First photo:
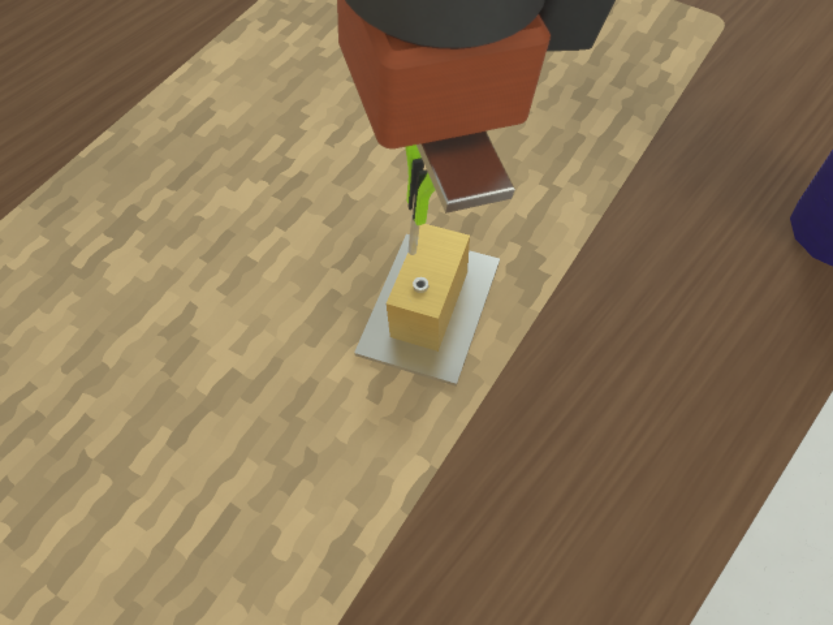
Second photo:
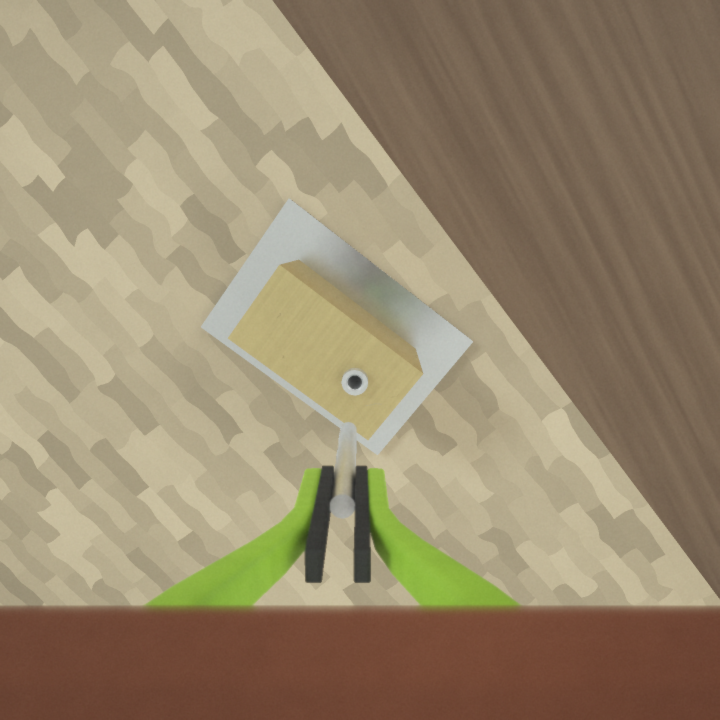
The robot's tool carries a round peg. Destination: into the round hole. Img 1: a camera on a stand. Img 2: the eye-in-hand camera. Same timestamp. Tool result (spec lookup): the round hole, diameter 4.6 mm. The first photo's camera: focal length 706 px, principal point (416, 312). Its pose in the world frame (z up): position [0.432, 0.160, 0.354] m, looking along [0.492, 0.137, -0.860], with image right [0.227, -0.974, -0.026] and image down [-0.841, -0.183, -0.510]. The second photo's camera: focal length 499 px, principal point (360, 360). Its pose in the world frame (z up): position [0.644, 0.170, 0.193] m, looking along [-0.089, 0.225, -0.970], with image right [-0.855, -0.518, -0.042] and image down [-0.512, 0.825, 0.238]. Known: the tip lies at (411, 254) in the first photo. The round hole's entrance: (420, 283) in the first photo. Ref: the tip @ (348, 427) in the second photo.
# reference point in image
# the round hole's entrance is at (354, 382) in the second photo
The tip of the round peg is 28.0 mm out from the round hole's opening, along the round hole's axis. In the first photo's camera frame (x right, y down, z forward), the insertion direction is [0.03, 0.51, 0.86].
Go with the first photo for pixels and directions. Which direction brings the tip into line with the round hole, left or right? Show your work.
Tip at (411, 254), round hole at (420, 283)
Gap along the axis ≈ 28.0 mm
Pushed straight in, it lands at (413, 285)
Its miss has a component of 7.1 px left
Scale that way ≈ 1.9 px/mm
Offset = 7.1 / 1.9 = 3.7 mm
Answer: right
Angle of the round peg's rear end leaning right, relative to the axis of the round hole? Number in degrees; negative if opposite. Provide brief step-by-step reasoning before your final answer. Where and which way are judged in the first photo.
Tip at (411, 254)
20 mm back along its center line: (414, 229)
If it were straight, that would be at (410, 229)
The difference has a component of 4.0 px right
At about 2.14 px/mm, that's 4.0 / 2.14 = 1.9 mm
Its rear end leans asin(1.9 / 20) = 5° that way, so its tip points left
Answer: +5
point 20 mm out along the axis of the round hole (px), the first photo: (419, 261)
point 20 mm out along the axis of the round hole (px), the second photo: (350, 403)
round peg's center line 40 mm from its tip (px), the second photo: (343, 490)
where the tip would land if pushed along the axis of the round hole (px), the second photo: (354, 394)
